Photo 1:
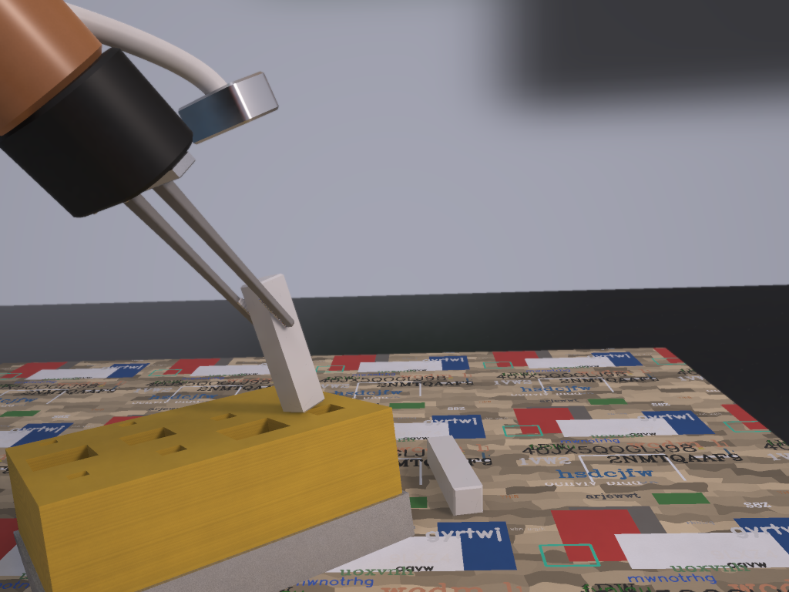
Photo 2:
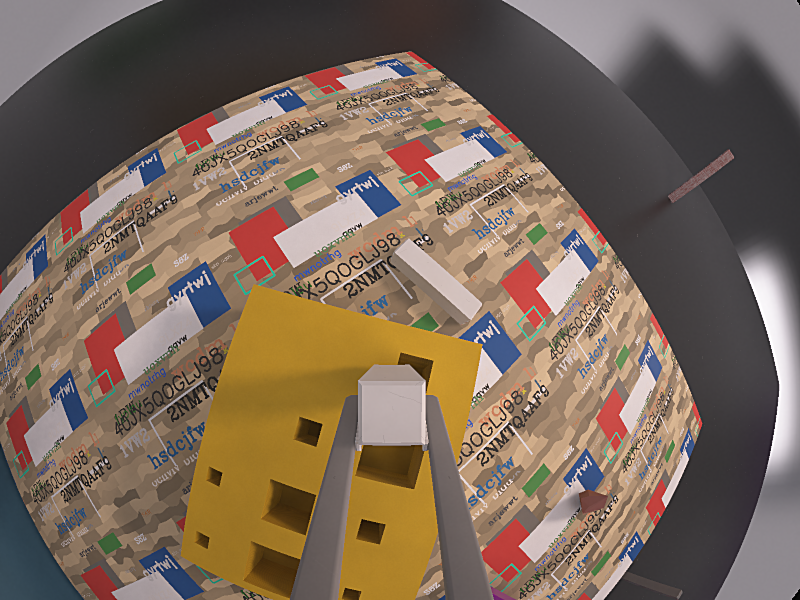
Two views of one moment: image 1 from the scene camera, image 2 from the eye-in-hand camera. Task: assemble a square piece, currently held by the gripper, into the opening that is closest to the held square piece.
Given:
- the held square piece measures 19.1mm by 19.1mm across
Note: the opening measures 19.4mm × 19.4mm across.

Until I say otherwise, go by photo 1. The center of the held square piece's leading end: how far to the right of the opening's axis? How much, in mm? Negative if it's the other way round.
-12
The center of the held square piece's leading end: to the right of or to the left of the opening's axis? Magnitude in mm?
12 mm left
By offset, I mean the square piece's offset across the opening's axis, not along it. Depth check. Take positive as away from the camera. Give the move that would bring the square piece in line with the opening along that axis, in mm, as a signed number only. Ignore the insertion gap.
-6
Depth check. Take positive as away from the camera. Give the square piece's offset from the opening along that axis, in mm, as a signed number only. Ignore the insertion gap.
+6
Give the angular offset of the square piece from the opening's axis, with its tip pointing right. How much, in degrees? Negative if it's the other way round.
10.6
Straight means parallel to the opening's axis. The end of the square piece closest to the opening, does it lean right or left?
It leans right.
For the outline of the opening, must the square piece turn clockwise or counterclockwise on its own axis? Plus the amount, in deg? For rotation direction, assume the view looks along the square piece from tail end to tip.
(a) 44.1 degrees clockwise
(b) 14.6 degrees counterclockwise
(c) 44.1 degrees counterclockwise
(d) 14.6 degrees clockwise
d
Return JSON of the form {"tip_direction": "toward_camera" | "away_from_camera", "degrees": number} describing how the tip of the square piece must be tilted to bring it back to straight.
{"tip_direction": "toward_camera", "degrees": 5.2}
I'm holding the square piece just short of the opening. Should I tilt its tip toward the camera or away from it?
Toward the camera.
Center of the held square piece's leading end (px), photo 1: (304, 406)
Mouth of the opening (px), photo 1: (324, 409)
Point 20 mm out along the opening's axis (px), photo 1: (320, 377)
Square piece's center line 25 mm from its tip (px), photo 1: (292, 369)
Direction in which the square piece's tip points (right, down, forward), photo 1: [0.29, 0.94, 0.19]
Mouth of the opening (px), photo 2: (413, 373)
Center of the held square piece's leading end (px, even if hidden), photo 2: (391, 381)
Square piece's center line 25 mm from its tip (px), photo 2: (391, 387)
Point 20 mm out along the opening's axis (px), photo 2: (418, 368)
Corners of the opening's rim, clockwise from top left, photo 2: (400, 352), (433, 360), (426, 393), (392, 385)
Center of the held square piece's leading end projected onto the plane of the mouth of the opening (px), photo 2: (391, 382)
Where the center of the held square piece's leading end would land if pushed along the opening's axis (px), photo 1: (305, 410)
